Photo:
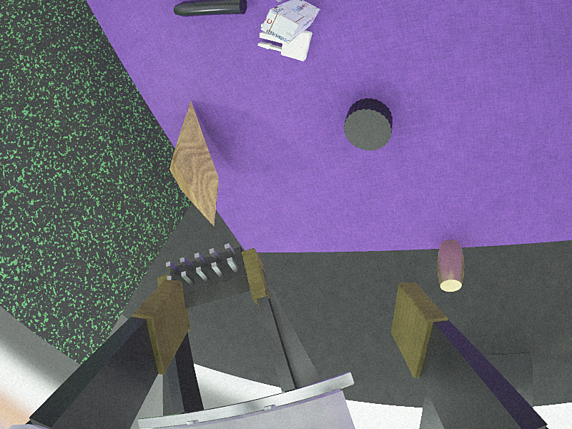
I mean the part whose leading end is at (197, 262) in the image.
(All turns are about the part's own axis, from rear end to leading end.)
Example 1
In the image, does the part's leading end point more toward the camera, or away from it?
toward
